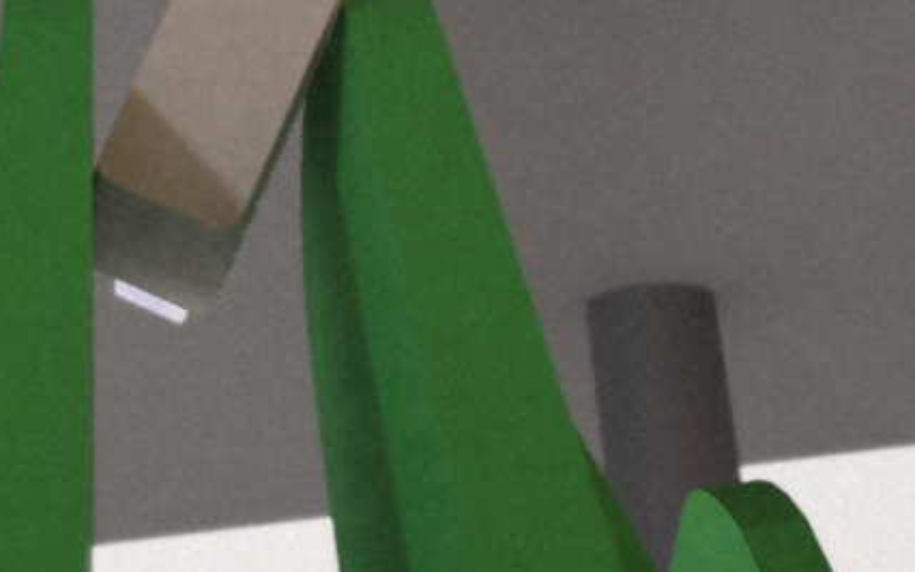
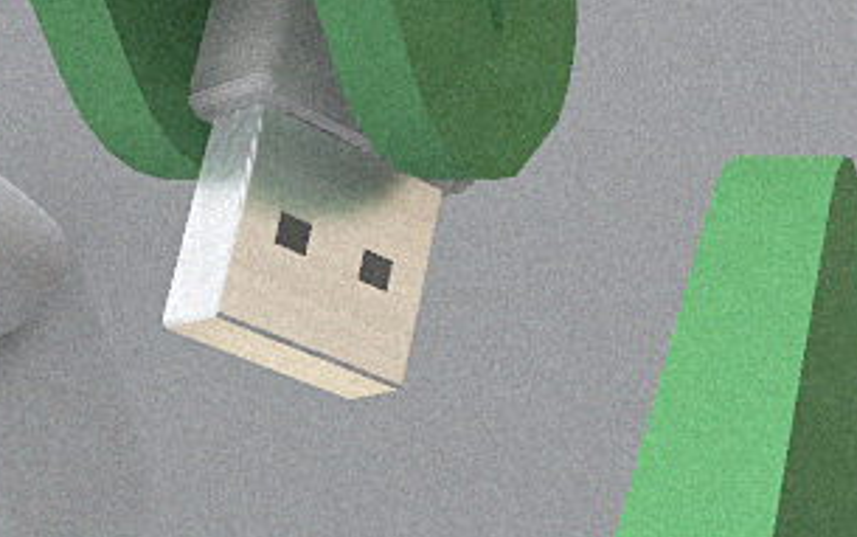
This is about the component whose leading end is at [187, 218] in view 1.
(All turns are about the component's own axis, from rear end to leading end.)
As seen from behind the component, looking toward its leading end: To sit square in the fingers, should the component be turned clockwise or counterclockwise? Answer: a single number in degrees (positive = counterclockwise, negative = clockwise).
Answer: +24.5
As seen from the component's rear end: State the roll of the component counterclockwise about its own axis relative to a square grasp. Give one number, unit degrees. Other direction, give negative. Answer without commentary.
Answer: -24.5
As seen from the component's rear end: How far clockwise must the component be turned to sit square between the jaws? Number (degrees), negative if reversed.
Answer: -24.5
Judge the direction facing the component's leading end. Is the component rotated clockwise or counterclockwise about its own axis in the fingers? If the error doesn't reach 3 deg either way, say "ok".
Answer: counterclockwise
